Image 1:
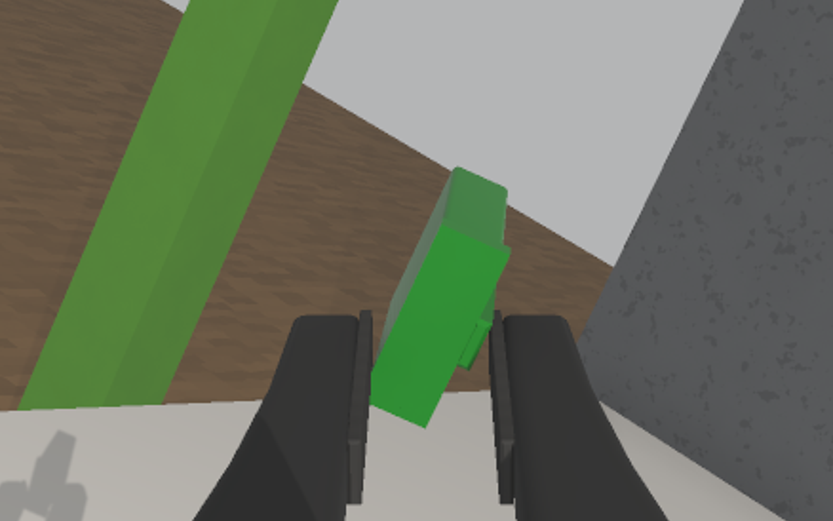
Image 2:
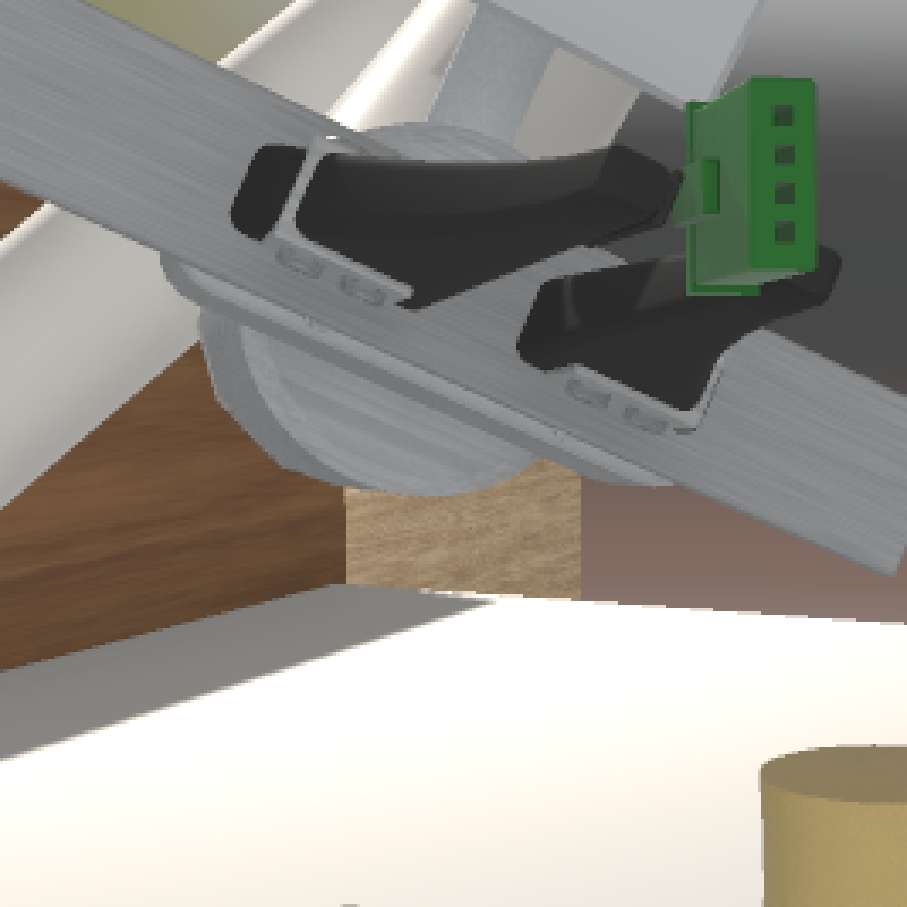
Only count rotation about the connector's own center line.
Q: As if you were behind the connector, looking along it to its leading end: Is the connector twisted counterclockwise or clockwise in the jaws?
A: clockwise
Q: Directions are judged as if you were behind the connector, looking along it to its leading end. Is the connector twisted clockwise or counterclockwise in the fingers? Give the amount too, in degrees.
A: clockwise, 24°
